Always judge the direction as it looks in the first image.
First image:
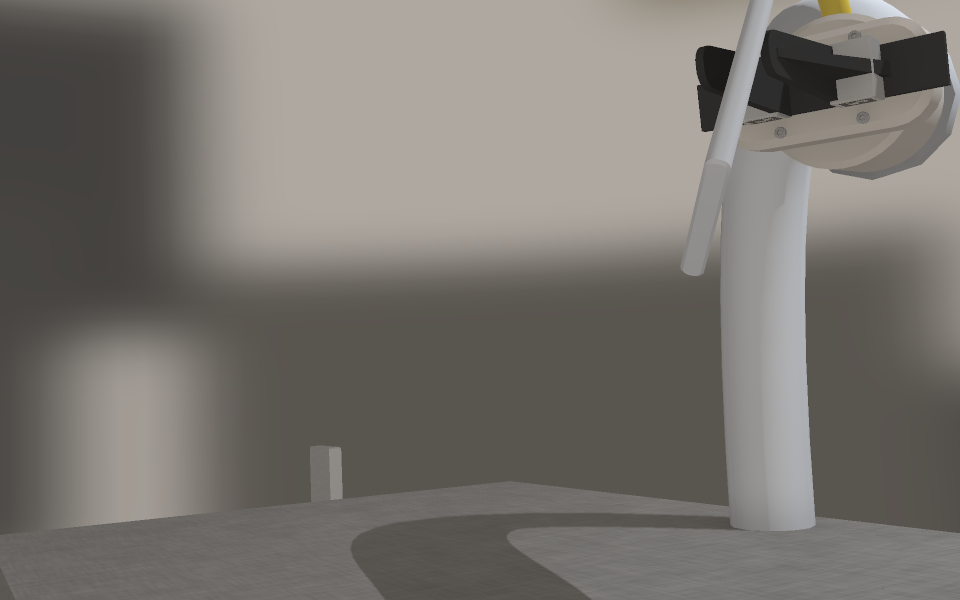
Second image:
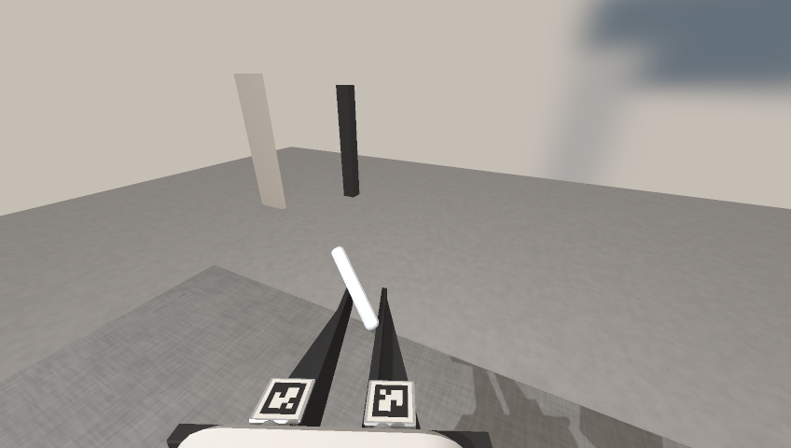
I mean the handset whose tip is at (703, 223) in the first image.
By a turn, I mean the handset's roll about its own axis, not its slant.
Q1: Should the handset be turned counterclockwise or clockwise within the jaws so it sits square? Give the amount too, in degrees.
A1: counterclockwise, 29°

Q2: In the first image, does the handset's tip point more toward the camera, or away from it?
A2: toward
